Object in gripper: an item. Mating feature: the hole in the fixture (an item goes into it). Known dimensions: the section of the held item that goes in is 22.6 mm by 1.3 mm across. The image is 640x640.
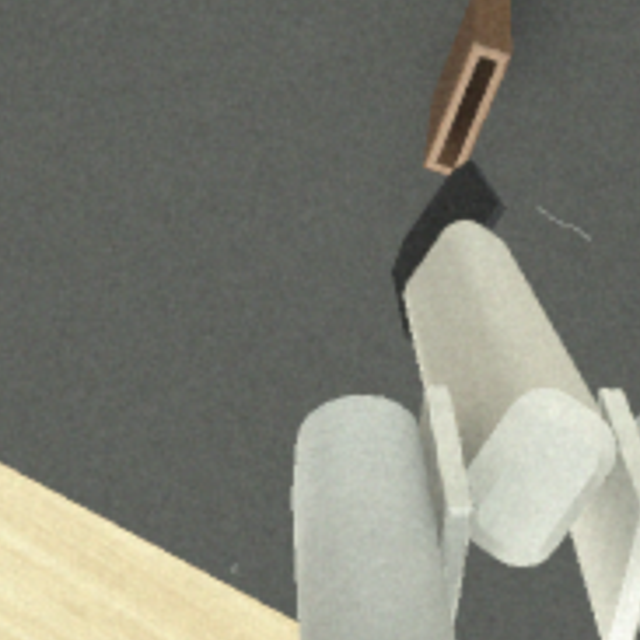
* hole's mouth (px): (466, 113)
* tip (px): (429, 205)
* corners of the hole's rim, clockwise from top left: (479, 55), (498, 61), (453, 169), (435, 163)
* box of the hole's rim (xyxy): [435, 55, 498, 169]
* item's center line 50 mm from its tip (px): (463, 293)
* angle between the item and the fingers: 24.4°
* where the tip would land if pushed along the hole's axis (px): (438, 120)
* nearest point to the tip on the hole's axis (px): (461, 198)

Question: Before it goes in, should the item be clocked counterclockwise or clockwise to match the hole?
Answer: counterclockwise

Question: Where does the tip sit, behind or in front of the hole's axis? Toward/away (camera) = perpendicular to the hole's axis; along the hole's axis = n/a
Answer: behind

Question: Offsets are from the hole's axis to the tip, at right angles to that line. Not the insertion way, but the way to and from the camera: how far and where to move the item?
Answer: 2.2 mm closer to the camera

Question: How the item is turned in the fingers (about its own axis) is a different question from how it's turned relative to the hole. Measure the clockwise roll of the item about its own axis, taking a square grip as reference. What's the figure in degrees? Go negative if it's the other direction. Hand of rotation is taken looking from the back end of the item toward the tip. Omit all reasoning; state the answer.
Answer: +32.3

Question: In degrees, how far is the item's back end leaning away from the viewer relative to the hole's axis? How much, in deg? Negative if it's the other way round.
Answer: -19.9

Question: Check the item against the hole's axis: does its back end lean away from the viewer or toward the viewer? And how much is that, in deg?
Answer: toward, 19.9°
